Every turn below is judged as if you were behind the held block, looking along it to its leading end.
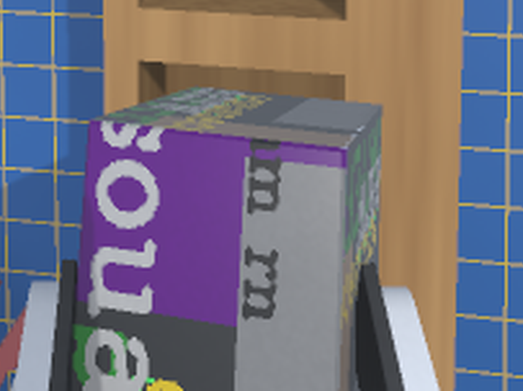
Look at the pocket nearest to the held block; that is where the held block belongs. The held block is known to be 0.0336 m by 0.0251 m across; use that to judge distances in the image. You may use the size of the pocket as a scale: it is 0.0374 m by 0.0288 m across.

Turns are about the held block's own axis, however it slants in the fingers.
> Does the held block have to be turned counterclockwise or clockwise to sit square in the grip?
counterclockwise
